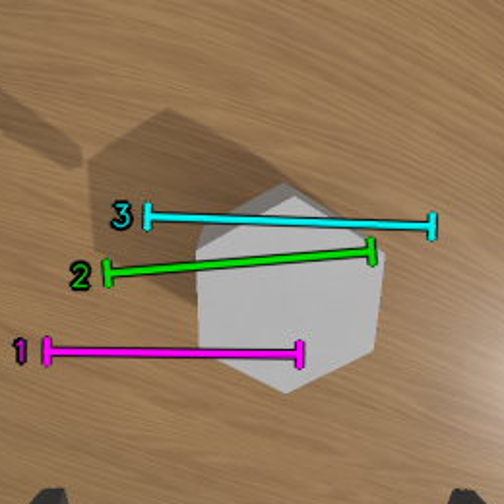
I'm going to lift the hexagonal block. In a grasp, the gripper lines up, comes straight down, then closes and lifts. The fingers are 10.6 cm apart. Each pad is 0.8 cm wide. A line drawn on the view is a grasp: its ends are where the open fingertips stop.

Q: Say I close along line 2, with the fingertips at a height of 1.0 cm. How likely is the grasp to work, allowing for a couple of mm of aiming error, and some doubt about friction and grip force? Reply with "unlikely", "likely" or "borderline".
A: likely
